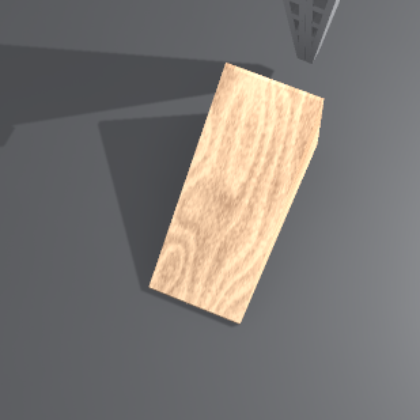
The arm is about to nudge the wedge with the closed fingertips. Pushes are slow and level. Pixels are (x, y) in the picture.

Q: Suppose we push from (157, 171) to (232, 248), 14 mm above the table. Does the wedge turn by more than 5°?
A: Yes.
